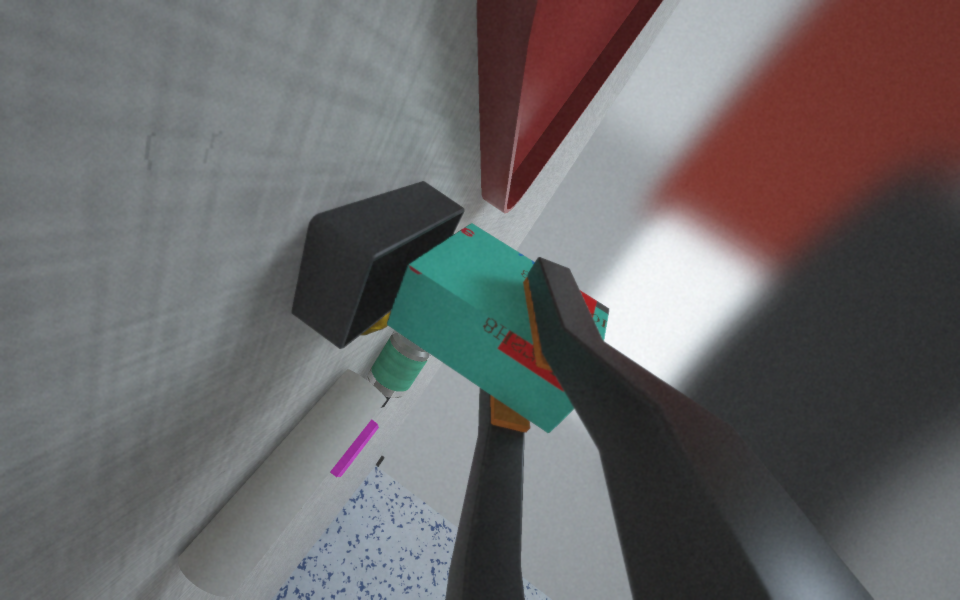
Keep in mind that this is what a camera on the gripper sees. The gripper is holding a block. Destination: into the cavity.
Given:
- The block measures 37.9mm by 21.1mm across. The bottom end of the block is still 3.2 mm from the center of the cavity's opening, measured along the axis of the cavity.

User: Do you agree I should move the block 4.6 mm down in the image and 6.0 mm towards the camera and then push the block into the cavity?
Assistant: Not yet. Swing the block's tail end 2° down in the image, pivoting on its leading end. Then make that move, and slide it straight in.
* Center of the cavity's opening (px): [409, 272]
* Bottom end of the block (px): [432, 268]
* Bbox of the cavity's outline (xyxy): [343, 212, 463, 346]
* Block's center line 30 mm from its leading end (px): [517, 323]
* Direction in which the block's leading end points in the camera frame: [-0.84, -0.54, 0.10]
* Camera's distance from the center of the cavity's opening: 10.2 cm
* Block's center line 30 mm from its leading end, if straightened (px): [514, 326]
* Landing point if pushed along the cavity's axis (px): [423, 262]
